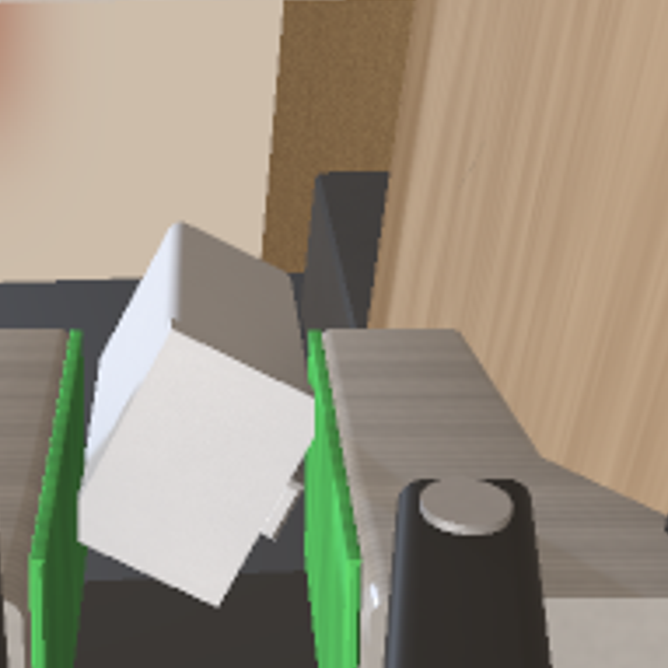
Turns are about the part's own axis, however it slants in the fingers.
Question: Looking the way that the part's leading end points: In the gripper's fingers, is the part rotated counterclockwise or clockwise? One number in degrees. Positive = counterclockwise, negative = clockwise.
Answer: -27
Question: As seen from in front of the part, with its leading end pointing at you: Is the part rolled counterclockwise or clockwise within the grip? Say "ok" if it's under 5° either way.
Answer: counterclockwise
